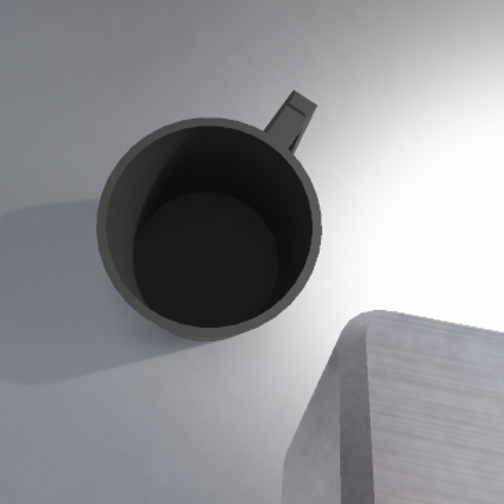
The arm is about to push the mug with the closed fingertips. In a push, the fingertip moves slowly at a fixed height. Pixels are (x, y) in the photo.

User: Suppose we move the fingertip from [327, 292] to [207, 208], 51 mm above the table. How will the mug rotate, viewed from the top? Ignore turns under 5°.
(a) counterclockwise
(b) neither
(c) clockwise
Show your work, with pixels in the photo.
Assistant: In the photo, it goes mostly left.
The center of mass is at [214, 238]. Projected to the push's height, it's at [215, 234].
The push's line passes above the center of mass.
Pushing left, above the center of mass, turns it counterclockwise.
Answer: a
